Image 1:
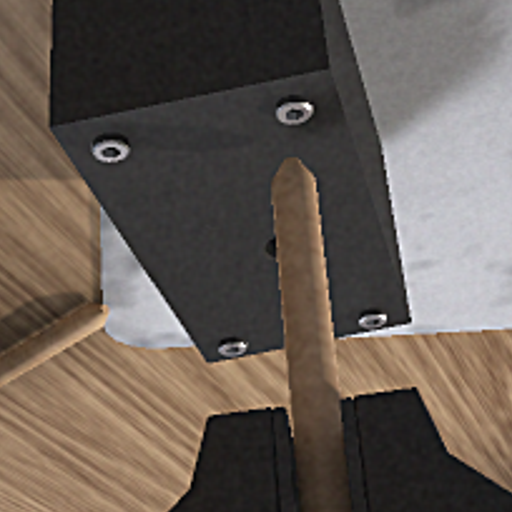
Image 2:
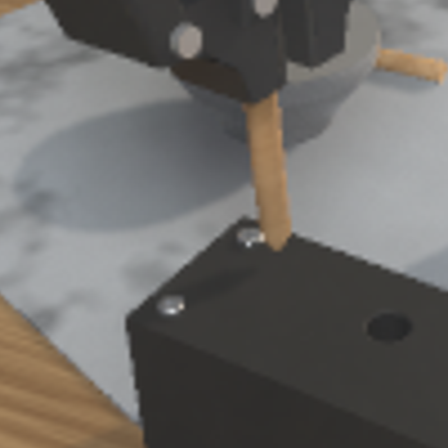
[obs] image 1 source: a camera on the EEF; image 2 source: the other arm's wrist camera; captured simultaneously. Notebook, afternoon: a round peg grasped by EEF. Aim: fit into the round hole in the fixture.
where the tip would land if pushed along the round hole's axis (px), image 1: (289, 142)
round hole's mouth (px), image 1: (290, 248)
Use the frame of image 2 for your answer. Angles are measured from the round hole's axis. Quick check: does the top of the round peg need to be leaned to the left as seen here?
No.
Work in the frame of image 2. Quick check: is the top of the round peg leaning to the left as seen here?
Yes.
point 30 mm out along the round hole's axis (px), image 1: (313, 457)
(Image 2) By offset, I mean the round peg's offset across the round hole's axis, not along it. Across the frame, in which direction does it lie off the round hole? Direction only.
left
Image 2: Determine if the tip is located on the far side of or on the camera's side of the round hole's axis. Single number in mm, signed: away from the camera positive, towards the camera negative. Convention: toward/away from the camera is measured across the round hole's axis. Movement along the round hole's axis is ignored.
18.6
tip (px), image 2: (277, 246)
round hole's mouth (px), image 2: (388, 326)
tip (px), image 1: (291, 161)
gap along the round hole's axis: 2.8 mm
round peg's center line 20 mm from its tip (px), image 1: (305, 306)
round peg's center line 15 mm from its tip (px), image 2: (268, 171)
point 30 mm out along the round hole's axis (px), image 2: (388, 169)
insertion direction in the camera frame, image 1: [-0.14, -0.79, 0.60]
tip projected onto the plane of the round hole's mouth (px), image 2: (278, 259)
